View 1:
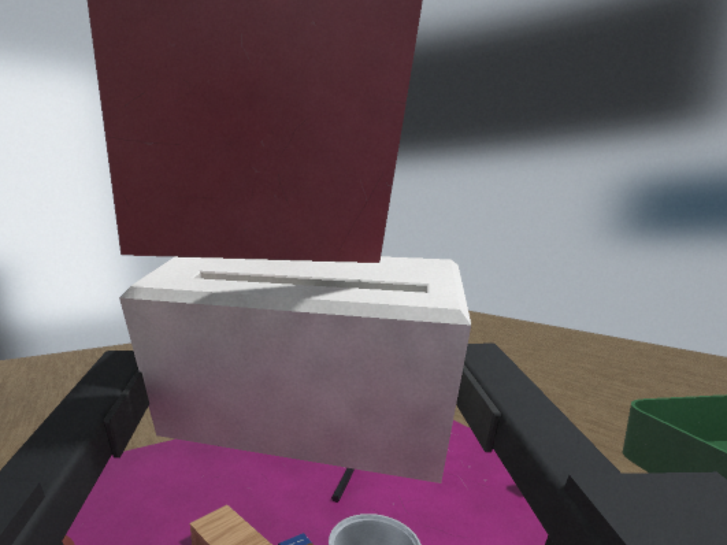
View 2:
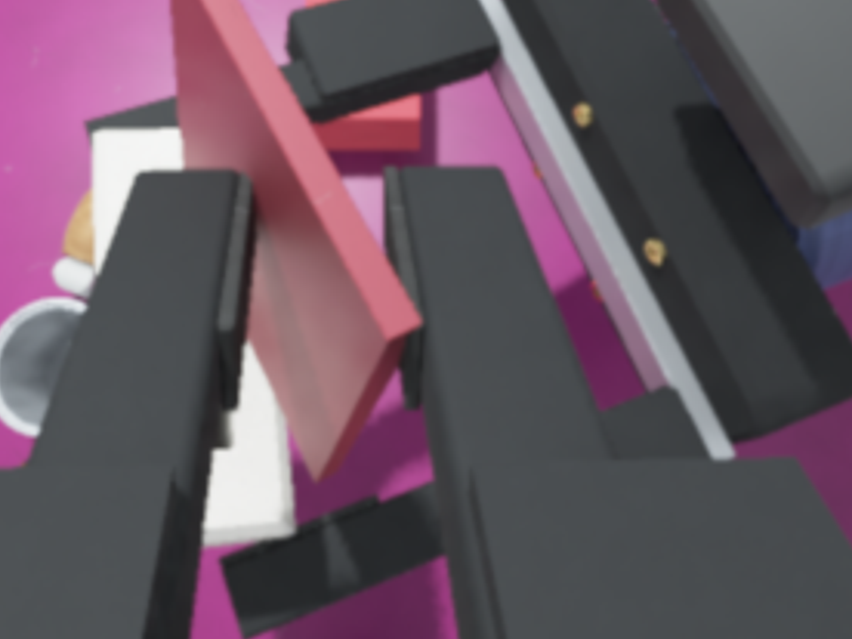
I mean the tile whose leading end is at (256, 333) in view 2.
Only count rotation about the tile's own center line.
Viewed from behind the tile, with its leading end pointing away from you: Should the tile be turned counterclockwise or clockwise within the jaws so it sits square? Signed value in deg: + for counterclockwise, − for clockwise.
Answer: -26
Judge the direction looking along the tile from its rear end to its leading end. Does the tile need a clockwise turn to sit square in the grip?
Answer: Yes
